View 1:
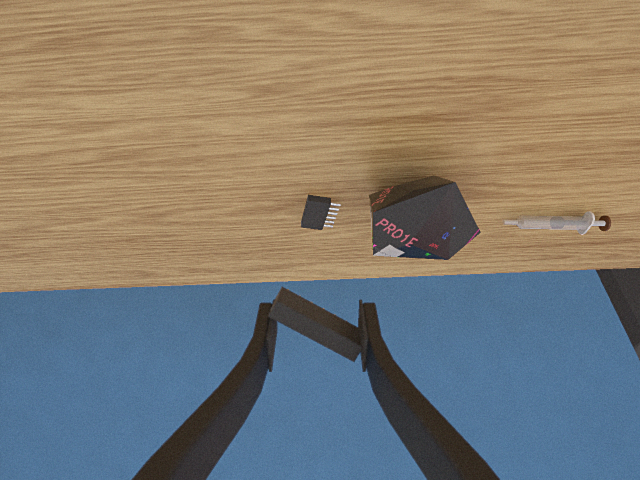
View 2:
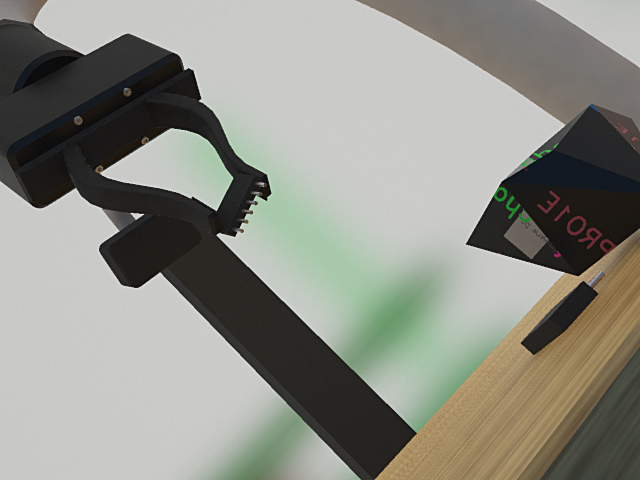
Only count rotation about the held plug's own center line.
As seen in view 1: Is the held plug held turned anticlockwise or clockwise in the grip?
Clockwise
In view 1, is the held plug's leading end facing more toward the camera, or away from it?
Away
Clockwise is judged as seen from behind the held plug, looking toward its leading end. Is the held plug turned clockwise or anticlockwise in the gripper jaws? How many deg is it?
29.2° clockwise
